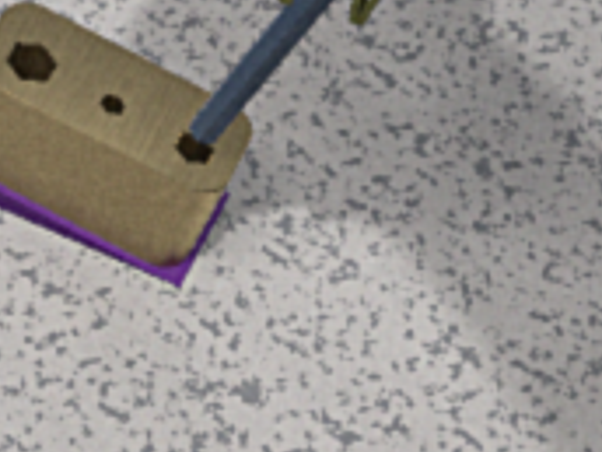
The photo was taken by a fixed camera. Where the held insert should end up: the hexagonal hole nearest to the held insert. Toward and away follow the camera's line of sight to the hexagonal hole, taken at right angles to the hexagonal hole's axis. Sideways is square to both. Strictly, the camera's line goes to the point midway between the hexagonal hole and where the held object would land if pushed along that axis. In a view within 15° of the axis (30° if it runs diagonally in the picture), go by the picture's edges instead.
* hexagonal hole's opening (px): (194, 148)
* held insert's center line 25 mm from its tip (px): (247, 76)
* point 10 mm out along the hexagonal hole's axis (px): (206, 125)
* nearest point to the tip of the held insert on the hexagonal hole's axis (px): (206, 126)
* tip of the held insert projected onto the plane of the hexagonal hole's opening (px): (192, 152)
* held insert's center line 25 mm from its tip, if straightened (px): (235, 70)
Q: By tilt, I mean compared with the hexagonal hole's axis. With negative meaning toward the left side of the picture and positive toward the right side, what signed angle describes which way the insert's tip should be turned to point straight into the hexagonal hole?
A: +8°
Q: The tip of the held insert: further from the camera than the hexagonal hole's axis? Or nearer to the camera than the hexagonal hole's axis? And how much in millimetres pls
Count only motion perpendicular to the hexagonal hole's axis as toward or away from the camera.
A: nearer, 1.6 mm
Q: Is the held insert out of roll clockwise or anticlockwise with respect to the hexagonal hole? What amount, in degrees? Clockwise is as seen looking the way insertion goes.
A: Can't tell exactly from this view: probably between 19 deg clockwise and 12 deg anticlockwise. I'd look again from closer, or from another side.
